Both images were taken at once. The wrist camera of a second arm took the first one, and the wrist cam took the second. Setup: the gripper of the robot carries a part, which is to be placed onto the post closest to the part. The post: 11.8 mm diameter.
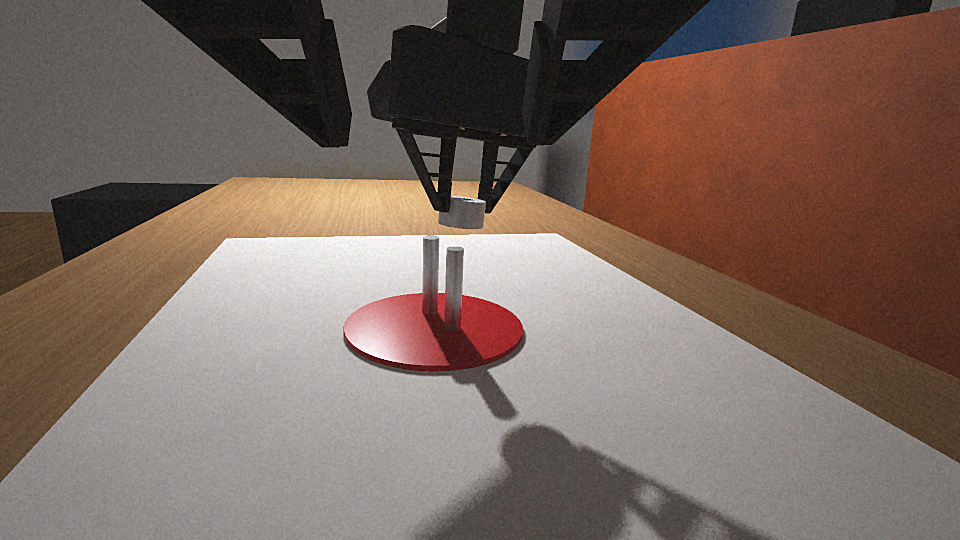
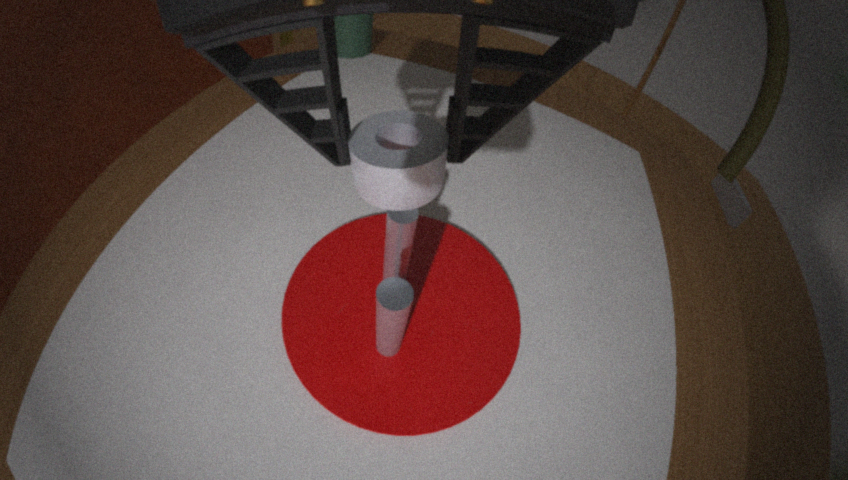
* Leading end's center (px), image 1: [460, 225]
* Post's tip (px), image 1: [455, 248]
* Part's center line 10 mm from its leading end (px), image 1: [462, 210]
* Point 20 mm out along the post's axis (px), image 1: [456, 219]
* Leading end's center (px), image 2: [399, 177]
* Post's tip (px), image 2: [402, 211]
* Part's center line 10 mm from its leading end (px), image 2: [398, 154]
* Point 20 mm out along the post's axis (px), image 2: [408, 171]
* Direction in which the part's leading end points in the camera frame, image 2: [-0.04, 0.57, 0.82]
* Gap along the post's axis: 16.0 mm
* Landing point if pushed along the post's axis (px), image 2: [395, 208]
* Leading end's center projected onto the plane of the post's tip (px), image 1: [459, 248]

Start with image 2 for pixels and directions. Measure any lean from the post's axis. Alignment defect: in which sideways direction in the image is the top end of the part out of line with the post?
Left

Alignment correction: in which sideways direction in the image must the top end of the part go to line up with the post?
Right

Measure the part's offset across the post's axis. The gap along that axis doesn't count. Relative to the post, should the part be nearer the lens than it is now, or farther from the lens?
Nearer

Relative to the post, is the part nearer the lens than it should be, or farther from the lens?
Farther

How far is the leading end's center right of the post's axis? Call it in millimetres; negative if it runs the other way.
-2.8

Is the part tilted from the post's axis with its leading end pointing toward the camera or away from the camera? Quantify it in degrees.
1° away
